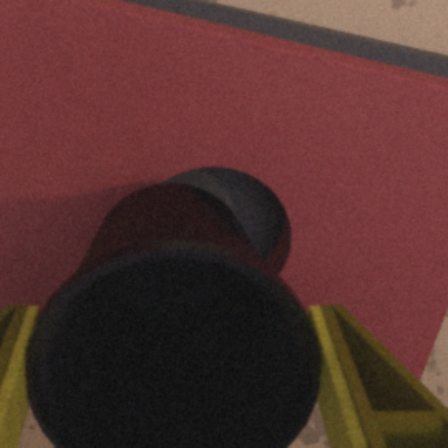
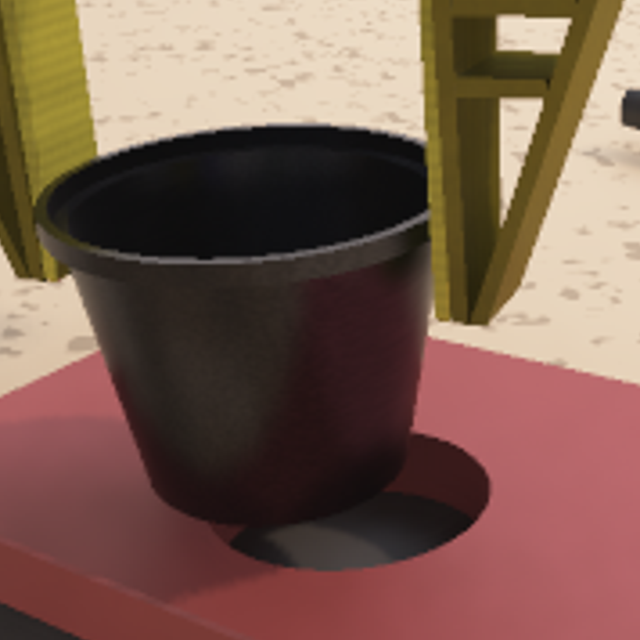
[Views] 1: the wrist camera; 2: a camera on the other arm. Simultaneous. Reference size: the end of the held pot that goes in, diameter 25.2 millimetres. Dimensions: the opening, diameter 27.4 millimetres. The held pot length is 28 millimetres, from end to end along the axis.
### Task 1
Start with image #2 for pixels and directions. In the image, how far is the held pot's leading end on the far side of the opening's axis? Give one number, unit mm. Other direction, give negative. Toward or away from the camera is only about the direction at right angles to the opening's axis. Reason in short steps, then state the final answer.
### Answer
Image #2: leading end at (279, 455), opening at (349, 492)
Image #1: leading end at (170, 250), opening at (212, 239)
Let g be the gap along the axis, d the offset away from image #2's camera, and s the offset to the right in image #2
s ≈ -6.4 mm
In image #2 it looks 4.2 mm out along the axis: 0.87 g + 0.49 d + 0.01 s = 4.2
In image #1 it looks 1.1 mm out along the axis: 0.52 g - 0.79 d - 0.32 s = 1.1
Solving: g = 3.1 mm, d = 3.2 mm
=> 3.2
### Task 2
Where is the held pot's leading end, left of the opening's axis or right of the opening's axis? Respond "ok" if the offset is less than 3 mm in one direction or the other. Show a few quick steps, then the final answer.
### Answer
Leading end at (279, 455), opening at (349, 492)
Gap along the axis ≈ 3.1 mm
Pushed straight in, it lands at (282, 483)
Its miss has a component of 65.9 px left
Scale that way ≈ 10.32 px/mm
Offset = 65.9 / 10.32 = 6.4 mm
=> left
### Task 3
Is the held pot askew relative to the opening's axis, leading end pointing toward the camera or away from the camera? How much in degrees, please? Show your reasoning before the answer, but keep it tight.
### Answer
Leading end at (279, 455)
20 mm back along its center line: (260, 264)
If it were straight, that would be at (259, 261)
The difference has a component of 2.9 px toward the camera
At about 3.64 px/mm, that's 2.9 / 3.64 = 0.8 mm
Its tail end leans asin(0.8 / 20) = 2° that way, so its leading end points away from the camera
=> away, 2°
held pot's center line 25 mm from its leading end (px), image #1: (173, 363)
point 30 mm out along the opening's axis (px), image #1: (225, 367)
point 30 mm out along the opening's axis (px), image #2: (325, 192)
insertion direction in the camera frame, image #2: [0.04, 0.93, 0.37]
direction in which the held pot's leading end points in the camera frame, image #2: [0.04, 0.91, 0.41]
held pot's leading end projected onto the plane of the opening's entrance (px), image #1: (170, 240)
